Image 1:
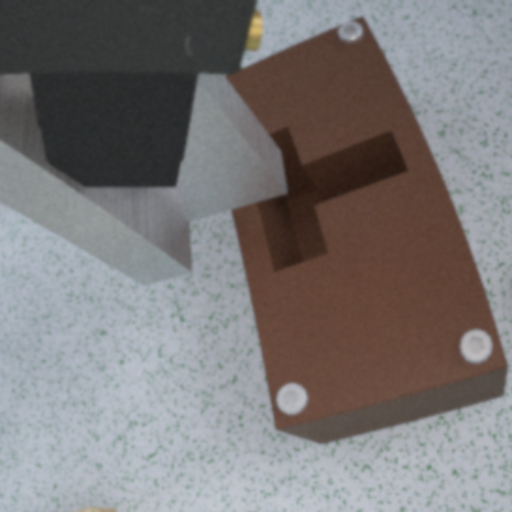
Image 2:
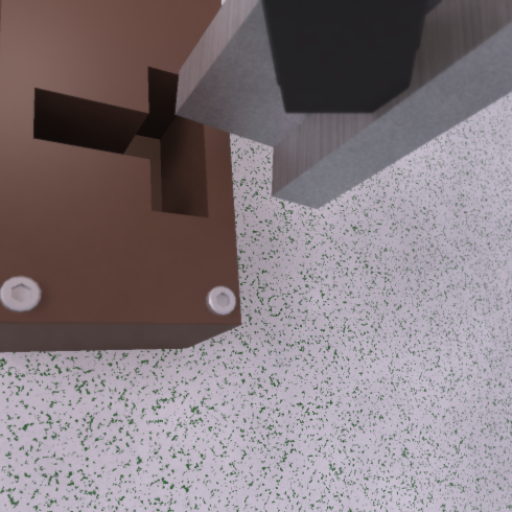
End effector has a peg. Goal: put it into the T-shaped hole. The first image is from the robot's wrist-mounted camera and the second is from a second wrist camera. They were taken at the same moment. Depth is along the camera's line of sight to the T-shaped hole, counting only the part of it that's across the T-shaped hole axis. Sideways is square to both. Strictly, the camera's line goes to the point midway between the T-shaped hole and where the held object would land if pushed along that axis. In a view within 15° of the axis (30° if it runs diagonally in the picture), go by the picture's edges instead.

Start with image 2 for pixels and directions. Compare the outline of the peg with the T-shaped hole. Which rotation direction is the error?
Clockwise
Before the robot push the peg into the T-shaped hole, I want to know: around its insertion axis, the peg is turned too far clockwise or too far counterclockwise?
Too far clockwise
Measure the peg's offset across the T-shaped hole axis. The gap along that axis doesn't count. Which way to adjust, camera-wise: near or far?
Near.
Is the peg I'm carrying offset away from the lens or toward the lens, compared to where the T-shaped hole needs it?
It's offset away from the lens.
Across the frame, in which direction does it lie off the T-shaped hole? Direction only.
right
